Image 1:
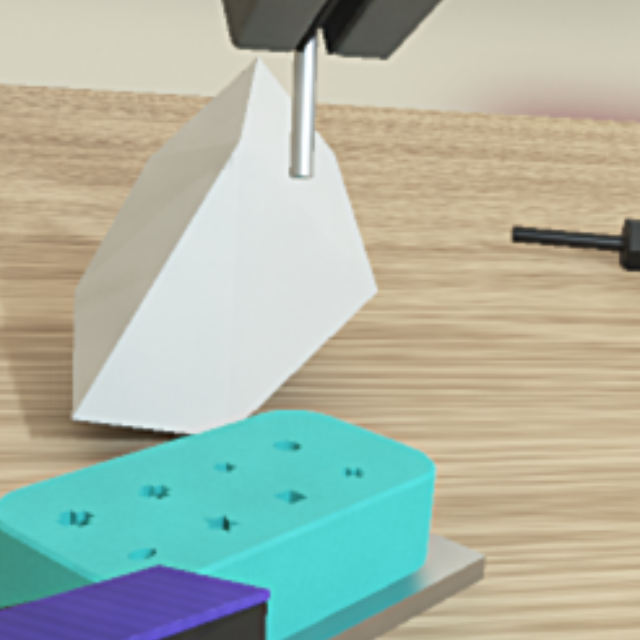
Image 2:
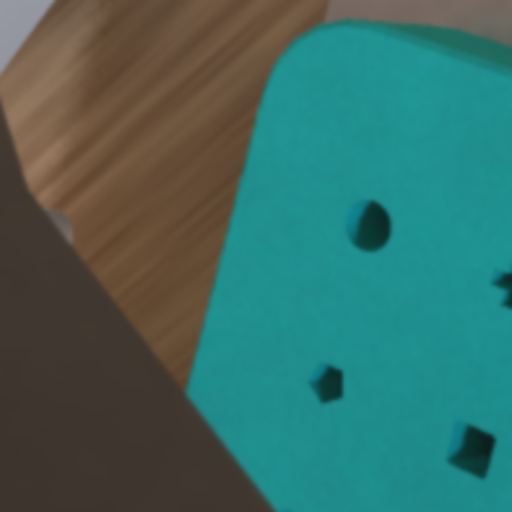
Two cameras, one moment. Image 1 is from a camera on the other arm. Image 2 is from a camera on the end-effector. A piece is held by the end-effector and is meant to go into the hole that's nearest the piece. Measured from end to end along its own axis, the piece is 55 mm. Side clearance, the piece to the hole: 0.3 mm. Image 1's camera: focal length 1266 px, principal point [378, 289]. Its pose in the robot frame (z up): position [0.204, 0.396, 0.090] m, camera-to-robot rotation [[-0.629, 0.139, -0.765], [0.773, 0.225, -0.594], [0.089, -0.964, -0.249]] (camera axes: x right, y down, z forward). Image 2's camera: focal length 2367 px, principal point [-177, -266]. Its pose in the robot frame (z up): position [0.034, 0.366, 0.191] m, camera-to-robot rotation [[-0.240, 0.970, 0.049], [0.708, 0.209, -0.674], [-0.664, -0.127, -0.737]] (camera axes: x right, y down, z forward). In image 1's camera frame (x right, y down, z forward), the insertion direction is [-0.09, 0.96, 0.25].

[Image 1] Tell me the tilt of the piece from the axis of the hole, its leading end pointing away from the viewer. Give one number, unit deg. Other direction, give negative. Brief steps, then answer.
If it were straight, the piece would be seen about 80° from end-on
It's seen about 94° from end-on
Its rear end leans 94 - 80 = 14° away from the viewer, so its leading end points toward the viewer
Answer: -14
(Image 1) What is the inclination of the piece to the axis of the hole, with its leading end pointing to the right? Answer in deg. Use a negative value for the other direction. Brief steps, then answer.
Leading end at [301, 178]
10 mm back along its center line: [303, 108]
If it were straight, that would be at [306, 108]
The difference has a component of 2.7 px to the left
At about 7.08 px/mm, that's 2.7 / 7.08 = 0.4 mm
Its rear end leans asin(0.4 / 10) = 2° that way, so its leading end points to the right
Answer: 2
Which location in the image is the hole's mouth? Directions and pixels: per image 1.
[287, 445]
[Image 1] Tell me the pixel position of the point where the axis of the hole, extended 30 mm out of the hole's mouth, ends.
[302, 251]
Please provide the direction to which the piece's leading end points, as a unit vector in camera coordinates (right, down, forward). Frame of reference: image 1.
[-0.04, 1.00, 0.01]
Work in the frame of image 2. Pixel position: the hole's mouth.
[368, 225]
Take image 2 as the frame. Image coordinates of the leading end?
[57, 239]
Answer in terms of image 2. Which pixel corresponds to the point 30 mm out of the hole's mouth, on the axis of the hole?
[157, 236]
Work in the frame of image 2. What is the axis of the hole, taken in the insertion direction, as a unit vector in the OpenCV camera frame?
[0.66, 0.13, 0.74]
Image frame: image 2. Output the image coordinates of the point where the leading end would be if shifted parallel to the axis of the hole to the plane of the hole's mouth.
[356, 224]
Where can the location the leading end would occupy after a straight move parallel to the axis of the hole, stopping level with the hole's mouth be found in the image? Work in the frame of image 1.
[281, 444]
